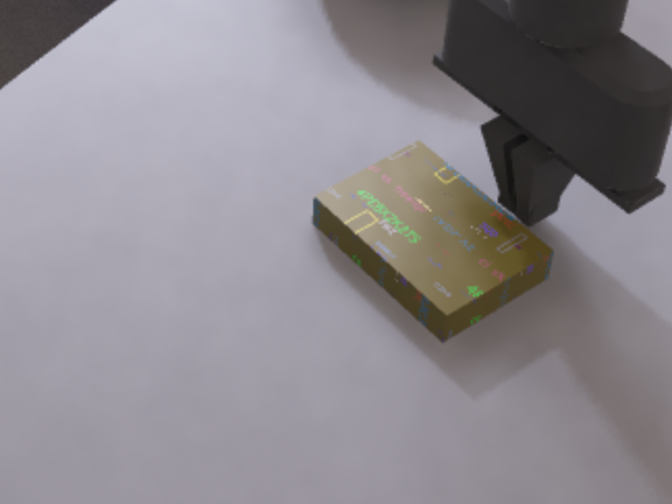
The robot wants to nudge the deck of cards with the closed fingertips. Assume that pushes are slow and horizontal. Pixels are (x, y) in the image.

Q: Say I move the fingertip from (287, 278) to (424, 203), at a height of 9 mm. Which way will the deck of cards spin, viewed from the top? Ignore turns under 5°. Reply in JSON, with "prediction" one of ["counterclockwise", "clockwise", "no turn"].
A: {"prediction": "clockwise"}
